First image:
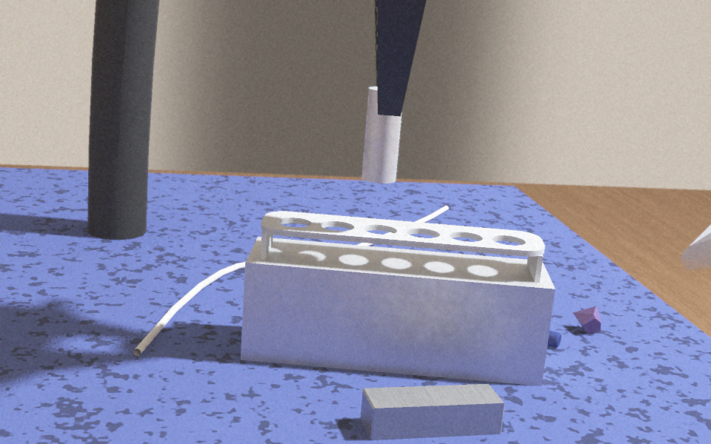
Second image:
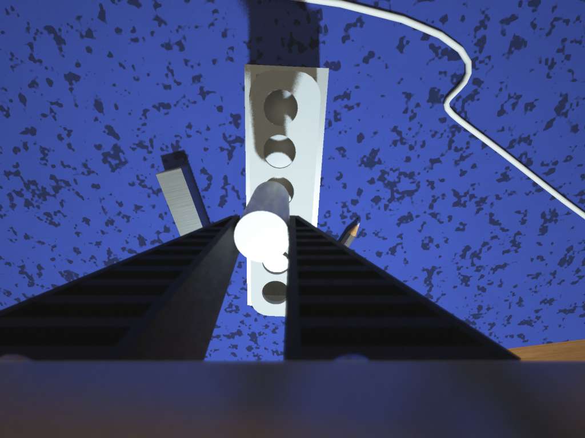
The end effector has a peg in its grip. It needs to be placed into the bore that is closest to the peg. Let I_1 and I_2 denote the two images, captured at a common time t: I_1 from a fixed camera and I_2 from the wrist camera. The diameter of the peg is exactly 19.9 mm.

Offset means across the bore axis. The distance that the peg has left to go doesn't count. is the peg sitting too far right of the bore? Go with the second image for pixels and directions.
no
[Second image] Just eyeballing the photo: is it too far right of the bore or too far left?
It's too far left.
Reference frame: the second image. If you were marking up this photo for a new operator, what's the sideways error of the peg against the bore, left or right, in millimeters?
Left, 2 mm
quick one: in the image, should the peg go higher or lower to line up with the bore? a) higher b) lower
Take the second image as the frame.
b
